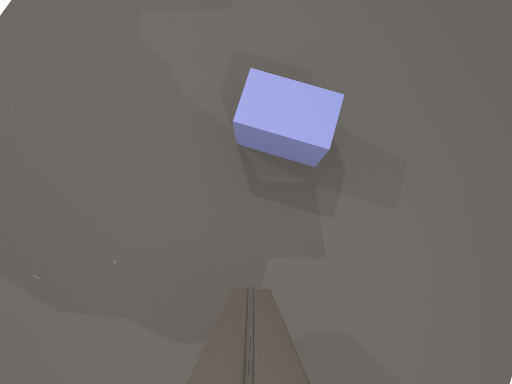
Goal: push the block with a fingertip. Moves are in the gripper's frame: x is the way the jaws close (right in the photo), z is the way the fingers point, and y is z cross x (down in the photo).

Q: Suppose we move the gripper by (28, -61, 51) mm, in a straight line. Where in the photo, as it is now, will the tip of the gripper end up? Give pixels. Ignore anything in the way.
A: (327, 87)

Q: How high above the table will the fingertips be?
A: 12 mm

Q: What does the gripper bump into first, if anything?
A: The block
